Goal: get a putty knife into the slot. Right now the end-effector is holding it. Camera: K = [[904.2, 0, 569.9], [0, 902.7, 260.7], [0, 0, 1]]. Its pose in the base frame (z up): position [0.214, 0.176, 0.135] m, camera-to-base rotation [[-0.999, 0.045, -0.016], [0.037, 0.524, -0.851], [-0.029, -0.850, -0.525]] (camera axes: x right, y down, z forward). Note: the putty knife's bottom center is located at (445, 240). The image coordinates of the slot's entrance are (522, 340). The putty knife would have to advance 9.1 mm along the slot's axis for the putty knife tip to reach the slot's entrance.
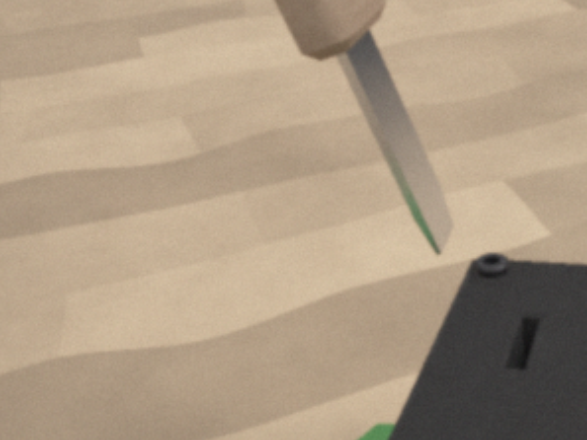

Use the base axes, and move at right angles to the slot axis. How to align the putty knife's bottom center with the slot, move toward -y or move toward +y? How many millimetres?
18.5 mm +y
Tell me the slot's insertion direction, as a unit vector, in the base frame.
[0.00, 0.00, -1.00]
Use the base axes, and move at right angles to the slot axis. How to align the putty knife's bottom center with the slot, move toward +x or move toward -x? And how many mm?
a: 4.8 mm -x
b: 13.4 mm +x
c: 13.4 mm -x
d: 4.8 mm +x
c
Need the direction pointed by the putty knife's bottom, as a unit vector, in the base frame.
[-0.30, 0.06, -0.95]
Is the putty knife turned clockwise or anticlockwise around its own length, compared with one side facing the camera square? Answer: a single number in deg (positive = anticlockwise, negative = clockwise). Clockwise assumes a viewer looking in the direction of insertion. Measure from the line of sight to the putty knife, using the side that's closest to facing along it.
-23
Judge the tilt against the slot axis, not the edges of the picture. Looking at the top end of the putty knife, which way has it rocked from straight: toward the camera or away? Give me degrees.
Away from the camera, 5°
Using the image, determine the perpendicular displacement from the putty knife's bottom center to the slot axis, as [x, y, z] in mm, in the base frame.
[-13.4, 18.5, 0.0]
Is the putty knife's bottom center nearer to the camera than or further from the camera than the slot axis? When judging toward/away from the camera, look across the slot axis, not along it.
Further
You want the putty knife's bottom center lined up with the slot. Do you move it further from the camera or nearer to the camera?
Nearer
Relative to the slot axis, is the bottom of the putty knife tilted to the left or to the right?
Right
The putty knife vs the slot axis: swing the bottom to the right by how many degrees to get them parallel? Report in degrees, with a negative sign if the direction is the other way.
-17
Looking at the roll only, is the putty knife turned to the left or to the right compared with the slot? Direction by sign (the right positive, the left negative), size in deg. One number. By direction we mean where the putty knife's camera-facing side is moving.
4
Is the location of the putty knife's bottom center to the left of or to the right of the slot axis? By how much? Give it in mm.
11.5 mm left
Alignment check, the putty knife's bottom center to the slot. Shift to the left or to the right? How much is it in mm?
11.5 mm right
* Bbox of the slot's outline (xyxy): [503, 314, 540, 367]
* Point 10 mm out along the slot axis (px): (519, 289)
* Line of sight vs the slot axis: 53°
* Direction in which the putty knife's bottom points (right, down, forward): [0.33, 0.83, 0.45]
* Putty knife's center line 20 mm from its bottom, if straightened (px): (433, 136)
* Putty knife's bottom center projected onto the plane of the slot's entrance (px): (450, 283)
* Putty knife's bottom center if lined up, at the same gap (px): (519, 294)
